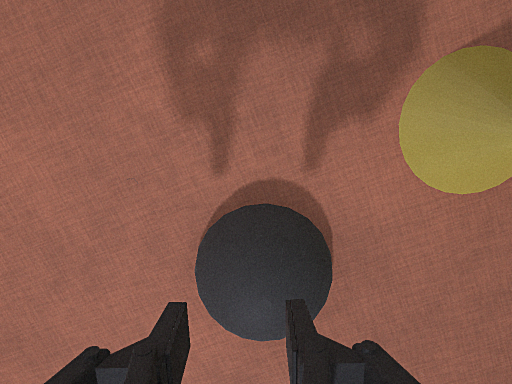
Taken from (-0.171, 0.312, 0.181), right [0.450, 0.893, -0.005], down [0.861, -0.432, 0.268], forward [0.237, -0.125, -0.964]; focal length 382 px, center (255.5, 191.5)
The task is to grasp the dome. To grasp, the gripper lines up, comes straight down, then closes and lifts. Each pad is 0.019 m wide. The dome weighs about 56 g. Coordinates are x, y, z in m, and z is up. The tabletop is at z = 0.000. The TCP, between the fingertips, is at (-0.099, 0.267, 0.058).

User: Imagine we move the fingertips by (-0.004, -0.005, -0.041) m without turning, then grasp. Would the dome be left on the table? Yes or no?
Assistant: Yes

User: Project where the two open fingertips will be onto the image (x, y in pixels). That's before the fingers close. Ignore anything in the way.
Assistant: (190, 269) and (266, 267)

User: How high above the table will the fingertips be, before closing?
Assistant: 0.017 m

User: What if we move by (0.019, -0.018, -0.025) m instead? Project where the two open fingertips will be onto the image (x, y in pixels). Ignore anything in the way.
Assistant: (185, 339) and (265, 337)

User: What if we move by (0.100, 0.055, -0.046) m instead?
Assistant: (385, 378) and (453, 377)
